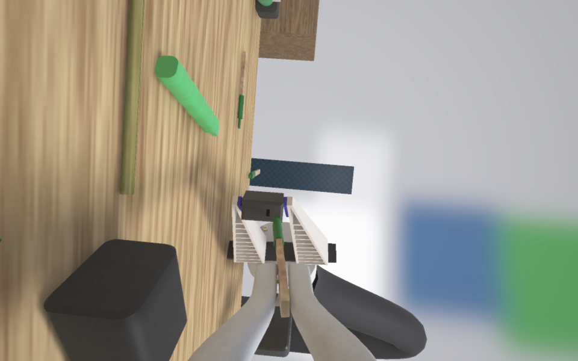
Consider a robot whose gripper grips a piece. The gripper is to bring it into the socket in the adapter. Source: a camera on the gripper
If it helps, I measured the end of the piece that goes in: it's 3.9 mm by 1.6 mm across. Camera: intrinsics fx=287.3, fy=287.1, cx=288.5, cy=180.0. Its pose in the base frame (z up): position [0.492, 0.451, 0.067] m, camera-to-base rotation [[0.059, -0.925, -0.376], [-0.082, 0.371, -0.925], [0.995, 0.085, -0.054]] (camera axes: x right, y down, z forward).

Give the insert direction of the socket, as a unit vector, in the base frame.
[-0.13, -0.99, -0.09]
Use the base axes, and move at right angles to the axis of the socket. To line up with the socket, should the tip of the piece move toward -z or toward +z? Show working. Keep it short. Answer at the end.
Move to the right ≈ -4.8 mm, along [-0.06, -0.08, 0.99]
Move away from the viewer ≈ -1.4 mm, along [-0.99, 0.14, -0.04]
z: -4.8 × 0.99 + -1.4 × -0.04 = -4.7 mm
=> -z
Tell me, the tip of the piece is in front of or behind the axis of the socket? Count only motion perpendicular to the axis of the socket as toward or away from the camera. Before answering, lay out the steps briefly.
Tip at (276, 218), socket at (267, 212)
Gap along the axis ≈ 3.1 mm
Pushed straight in, it lands at (276, 216)
Its miss has a component of 2.5 px away from the viewer
Scale that way ≈ 1.74 px/mm
Offset = 2.5 / 1.74 = 1.4 mm
=> behind
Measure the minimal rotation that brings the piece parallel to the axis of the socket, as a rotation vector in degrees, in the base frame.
[-4, 1, 0]
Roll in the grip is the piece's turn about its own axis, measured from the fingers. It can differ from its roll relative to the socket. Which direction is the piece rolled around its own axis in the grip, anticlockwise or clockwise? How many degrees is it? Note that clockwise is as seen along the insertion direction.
Unclear from this view: probably between 29° clockwise and 6° anticlockwise. A closer look or another angle would help.
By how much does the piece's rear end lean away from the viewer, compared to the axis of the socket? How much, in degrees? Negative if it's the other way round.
0
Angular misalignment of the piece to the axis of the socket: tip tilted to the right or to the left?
left
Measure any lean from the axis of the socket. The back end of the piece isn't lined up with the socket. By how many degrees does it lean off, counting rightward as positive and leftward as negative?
+4°
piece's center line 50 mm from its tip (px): (281, 271)
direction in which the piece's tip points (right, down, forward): [-0.08, -0.26, 0.96]
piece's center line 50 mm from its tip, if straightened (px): (273, 270)
